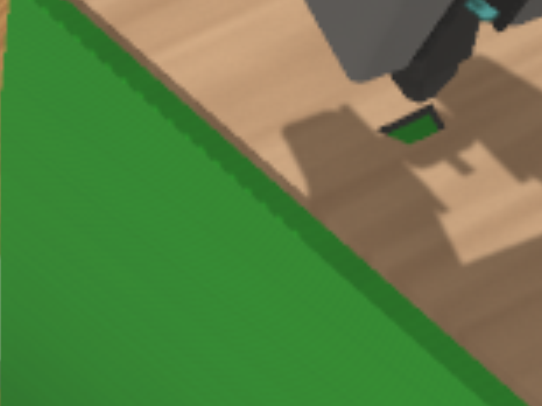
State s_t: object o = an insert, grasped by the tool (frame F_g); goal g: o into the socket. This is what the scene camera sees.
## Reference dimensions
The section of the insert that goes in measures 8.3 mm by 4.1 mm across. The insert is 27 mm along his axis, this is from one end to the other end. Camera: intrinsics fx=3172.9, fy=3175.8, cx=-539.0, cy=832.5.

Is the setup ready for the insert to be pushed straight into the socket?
Yes. It's lined up and straight, so guide it straight in.

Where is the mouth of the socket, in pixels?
(415, 126)

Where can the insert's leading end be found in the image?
(422, 96)

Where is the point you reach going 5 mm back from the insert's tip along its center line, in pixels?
(430, 63)

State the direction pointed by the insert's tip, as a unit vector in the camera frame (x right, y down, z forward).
[0.07, 0.60, 0.80]

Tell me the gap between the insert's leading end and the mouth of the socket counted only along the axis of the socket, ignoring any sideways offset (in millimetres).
4.6

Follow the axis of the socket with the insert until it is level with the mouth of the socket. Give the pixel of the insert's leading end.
(415, 126)

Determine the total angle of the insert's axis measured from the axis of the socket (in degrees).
0
